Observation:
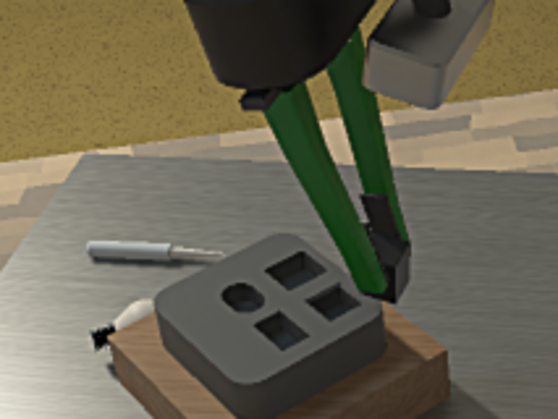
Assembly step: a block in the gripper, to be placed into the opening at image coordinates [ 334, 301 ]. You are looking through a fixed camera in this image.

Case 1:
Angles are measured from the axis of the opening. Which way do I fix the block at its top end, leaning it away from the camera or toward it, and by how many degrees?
Away from the camera, 9°
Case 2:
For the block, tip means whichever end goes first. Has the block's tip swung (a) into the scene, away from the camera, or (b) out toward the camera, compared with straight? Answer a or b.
a
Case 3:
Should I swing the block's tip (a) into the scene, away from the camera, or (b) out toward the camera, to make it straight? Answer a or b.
b
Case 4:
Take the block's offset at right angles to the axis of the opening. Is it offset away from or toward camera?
Toward
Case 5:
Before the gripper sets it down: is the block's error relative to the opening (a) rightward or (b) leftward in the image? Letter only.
a
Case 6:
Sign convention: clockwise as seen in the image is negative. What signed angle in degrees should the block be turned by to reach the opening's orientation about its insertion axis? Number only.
-30
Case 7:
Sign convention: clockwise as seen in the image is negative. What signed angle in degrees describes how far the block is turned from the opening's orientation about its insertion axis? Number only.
30
